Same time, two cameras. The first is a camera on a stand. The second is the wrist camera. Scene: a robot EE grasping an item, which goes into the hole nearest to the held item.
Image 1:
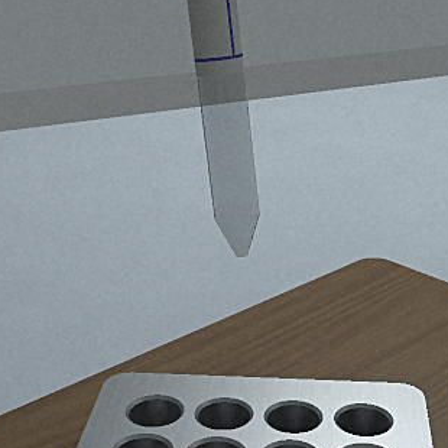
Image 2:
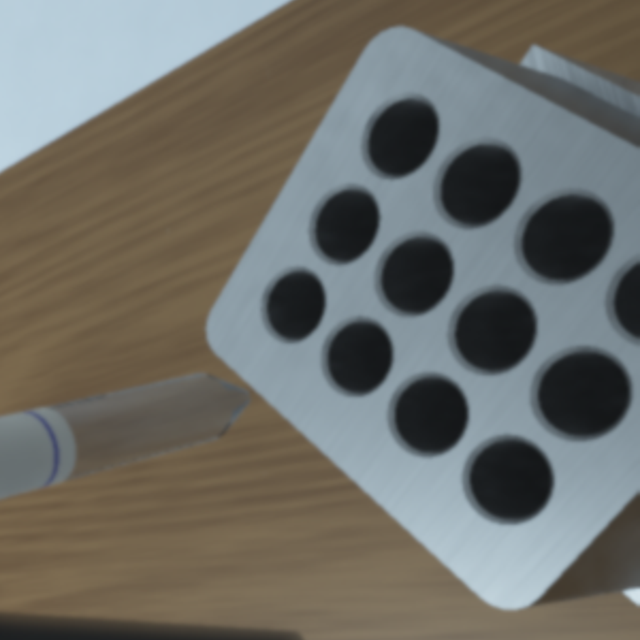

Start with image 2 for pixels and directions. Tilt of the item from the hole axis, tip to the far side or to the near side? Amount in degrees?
Far side, 1°
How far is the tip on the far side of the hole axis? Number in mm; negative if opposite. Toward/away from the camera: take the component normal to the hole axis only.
4.7
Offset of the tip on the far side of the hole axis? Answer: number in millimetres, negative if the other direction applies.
4.7
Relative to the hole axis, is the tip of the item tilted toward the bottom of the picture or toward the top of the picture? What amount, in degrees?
Up, 10°
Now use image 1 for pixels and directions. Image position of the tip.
(241, 255)
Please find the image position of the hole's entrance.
(223, 413)
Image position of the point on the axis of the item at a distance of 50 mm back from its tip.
(219, 65)
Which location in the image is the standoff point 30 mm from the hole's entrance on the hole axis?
(222, 322)
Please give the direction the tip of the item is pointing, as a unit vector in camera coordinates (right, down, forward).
[0.11, 0.94, 0.33]
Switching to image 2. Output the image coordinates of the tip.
(243, 397)
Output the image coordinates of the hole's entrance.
(427, 414)
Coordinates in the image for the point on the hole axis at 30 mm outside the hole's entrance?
(335, 414)
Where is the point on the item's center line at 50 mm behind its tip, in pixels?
(38, 448)
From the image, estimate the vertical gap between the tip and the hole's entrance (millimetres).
50.3 mm
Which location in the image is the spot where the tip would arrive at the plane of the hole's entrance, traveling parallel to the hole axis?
(405, 400)
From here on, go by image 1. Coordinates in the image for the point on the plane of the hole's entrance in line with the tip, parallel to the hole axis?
(242, 413)
